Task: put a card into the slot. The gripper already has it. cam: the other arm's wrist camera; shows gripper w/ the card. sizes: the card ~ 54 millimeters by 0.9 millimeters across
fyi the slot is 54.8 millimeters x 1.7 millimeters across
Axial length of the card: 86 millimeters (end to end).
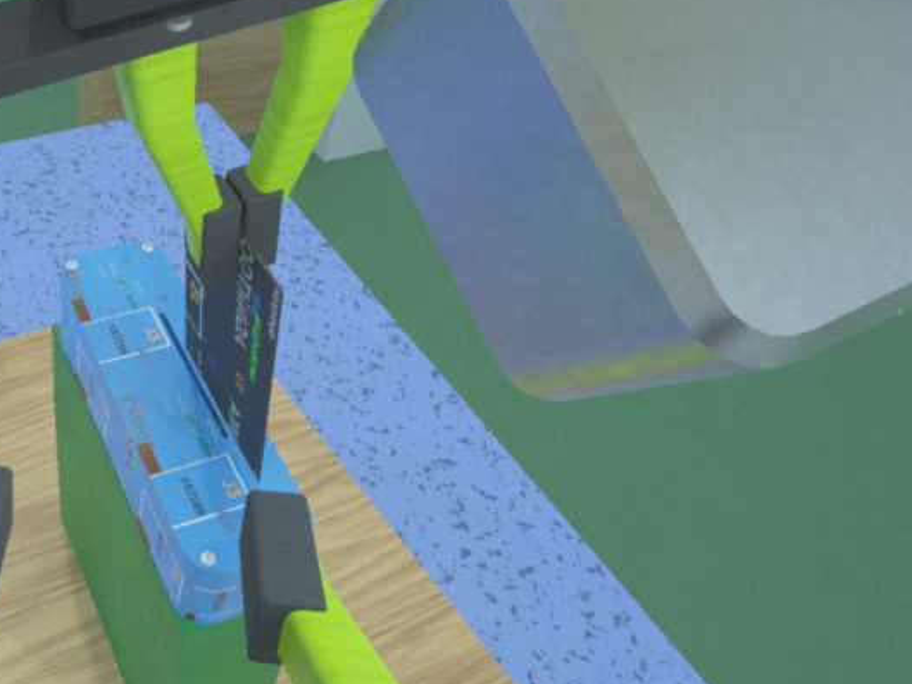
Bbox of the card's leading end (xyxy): [187, 350, 257, 478]
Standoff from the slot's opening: 2.9 mm
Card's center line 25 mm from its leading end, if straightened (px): (232, 361)
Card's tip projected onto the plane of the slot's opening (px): (219, 416)
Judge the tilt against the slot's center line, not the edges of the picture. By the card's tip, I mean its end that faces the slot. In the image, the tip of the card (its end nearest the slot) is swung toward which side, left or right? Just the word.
right
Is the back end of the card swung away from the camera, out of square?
No
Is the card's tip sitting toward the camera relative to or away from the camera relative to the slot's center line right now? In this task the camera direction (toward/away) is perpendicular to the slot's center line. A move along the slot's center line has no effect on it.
Toward
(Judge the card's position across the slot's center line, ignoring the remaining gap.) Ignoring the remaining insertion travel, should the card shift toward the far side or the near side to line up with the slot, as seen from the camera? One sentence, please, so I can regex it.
It should shift toward the far side.
